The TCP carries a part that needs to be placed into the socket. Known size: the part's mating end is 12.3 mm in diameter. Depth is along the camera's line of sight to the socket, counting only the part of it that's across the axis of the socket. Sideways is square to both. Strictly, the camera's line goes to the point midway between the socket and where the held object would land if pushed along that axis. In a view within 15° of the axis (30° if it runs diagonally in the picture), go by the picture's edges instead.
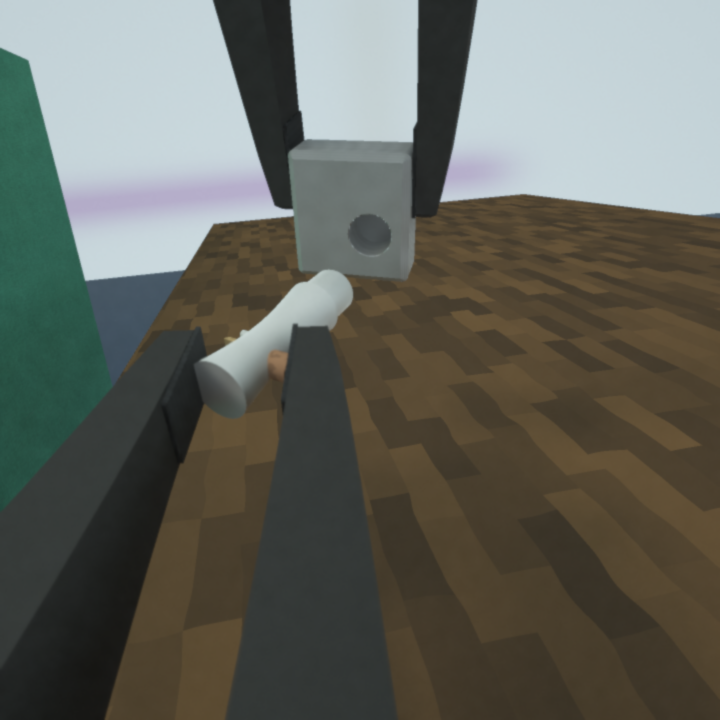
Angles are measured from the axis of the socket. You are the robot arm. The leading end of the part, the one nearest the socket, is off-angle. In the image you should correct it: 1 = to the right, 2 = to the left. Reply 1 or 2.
2

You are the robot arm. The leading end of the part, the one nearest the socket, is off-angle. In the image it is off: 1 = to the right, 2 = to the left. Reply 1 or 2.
1

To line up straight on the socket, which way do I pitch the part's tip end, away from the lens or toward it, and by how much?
Away from the lens, 8°

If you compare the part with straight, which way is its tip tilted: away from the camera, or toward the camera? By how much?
Toward the camera, 8 degrees

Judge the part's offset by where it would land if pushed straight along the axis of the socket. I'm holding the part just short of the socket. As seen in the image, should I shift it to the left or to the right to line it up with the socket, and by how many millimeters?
To the right, 1.0 mm

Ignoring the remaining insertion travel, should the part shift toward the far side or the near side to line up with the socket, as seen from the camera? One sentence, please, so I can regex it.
It should shift toward the near side.
